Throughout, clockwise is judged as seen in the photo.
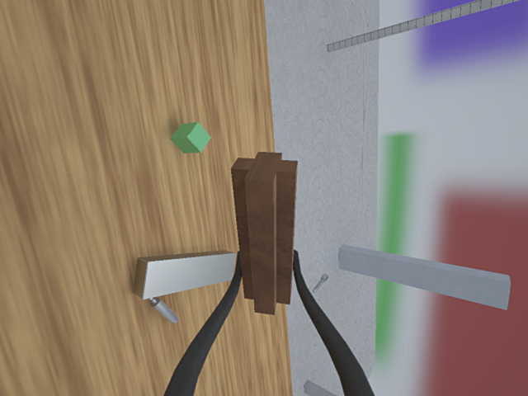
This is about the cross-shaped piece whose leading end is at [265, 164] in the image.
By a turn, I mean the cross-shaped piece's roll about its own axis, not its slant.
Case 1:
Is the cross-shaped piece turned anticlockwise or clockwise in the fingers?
Clockwise
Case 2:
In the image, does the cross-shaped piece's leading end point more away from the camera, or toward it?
Toward
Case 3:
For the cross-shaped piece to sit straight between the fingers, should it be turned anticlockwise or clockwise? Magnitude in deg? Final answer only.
10 deg anticlockwise
